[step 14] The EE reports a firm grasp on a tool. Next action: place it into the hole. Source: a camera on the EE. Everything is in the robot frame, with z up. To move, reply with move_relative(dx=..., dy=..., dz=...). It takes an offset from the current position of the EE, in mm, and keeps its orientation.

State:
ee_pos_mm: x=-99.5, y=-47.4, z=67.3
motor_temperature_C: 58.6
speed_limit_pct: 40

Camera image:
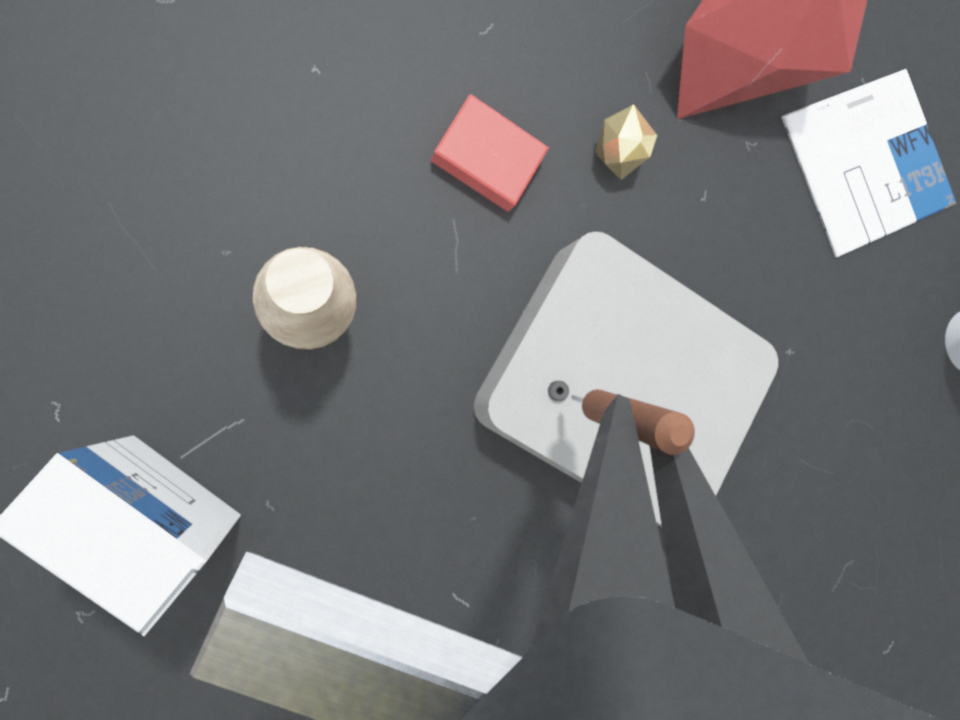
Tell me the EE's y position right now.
-47.4 mm
